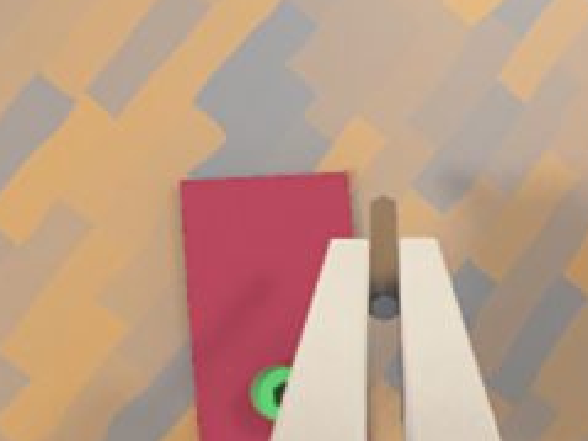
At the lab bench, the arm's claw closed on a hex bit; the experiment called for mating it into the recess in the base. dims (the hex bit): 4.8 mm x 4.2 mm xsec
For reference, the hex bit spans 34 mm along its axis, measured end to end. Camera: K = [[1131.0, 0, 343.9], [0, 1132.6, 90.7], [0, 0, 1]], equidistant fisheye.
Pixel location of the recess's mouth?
[286, 395]
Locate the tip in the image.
[383, 207]
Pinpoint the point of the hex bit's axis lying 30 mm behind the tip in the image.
[384, 295]
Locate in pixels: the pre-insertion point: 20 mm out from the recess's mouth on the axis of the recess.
[314, 406]
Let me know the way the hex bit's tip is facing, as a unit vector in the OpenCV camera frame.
[0.03, -0.31, 0.95]
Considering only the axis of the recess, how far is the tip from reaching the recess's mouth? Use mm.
Unclear from nearly end-on: about 15 to 36 mm. A look from the side would help.
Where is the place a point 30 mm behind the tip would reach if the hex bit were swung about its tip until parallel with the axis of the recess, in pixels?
[450, 190]
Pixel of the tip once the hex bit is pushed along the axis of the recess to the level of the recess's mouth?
[350, 216]
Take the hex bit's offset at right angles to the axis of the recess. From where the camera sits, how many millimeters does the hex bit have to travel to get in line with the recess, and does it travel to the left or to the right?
11.6 mm, to the left
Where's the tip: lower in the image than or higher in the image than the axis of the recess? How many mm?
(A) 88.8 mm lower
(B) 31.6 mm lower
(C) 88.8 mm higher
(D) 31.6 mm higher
D
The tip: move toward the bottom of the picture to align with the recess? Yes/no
yes
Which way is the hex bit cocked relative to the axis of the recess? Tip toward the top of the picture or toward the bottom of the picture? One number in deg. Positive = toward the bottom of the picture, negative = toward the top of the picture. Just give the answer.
-28
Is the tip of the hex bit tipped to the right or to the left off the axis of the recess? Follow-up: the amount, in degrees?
right, 15°
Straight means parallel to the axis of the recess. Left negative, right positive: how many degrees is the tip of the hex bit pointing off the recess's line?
15°
